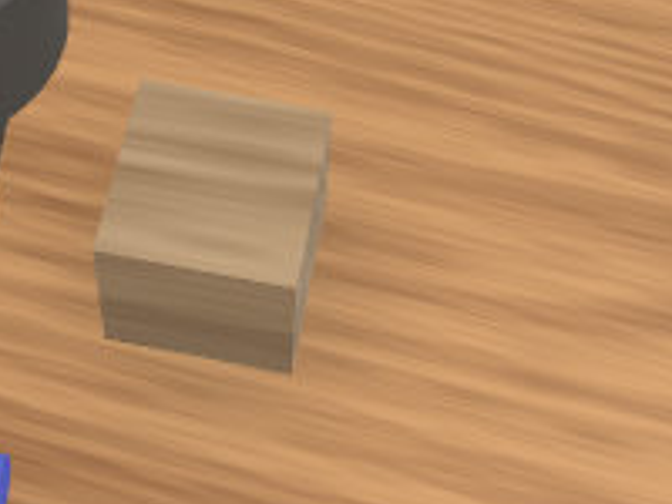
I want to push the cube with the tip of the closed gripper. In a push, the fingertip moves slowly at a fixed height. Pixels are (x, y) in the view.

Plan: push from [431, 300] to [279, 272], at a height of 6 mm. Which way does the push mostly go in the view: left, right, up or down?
left

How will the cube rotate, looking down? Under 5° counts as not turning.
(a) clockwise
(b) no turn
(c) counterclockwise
b
